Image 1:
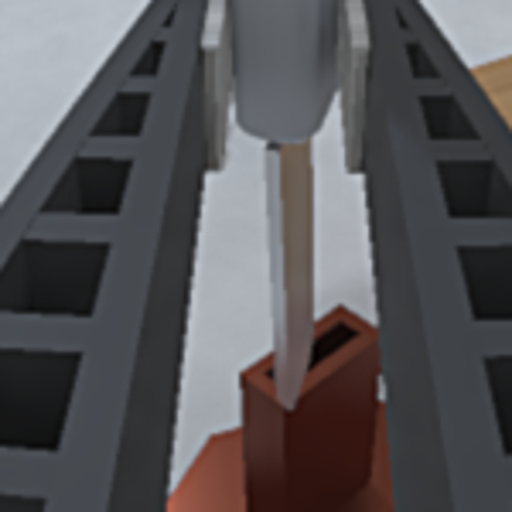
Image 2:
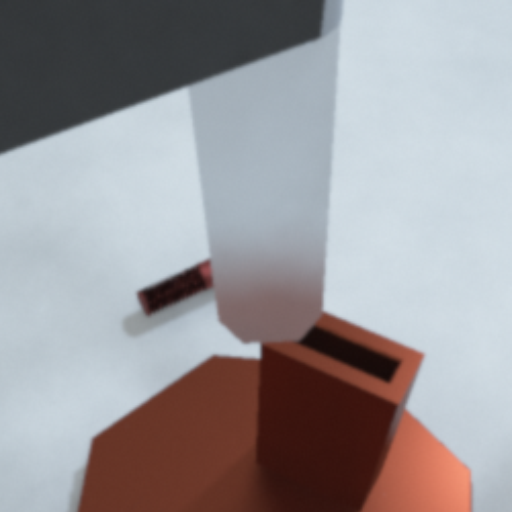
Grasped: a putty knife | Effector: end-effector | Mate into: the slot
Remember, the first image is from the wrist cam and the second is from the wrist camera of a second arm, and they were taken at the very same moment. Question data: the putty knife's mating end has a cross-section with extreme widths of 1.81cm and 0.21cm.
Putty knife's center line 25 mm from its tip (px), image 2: (267, 244)
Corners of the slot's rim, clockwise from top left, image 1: (265, 372), (341, 319), (360, 332), (284, 387)
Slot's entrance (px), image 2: (342, 348)
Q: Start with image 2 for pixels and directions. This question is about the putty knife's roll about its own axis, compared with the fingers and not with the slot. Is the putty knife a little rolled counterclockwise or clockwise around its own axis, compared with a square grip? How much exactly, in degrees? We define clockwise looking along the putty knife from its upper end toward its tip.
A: 15 deg clockwise
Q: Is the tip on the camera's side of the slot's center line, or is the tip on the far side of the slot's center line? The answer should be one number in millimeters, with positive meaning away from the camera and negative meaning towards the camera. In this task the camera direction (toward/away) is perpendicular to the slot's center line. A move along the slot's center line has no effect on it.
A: -3
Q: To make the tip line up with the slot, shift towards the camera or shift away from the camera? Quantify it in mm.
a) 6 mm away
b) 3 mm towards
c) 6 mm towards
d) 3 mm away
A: d
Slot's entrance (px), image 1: (313, 352)
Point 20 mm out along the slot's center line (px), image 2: (356, 279)
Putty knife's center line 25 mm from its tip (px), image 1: (294, 293)
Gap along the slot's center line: 4 mm
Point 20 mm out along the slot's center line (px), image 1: (315, 276)
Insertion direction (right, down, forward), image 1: [0.00, 0.88, 0.47]
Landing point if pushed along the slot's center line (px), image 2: (270, 351)
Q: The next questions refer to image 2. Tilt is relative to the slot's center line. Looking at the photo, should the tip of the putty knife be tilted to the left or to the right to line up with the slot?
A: To the left.
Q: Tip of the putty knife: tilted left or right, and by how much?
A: Right by 3°
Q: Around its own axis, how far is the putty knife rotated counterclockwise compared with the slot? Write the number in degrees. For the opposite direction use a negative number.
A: +30
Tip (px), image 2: (270, 339)
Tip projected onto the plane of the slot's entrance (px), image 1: (296, 402)
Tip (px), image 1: (297, 388)
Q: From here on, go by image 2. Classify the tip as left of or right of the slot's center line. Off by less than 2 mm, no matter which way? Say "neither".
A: Left
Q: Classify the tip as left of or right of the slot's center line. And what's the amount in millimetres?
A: 13 mm left
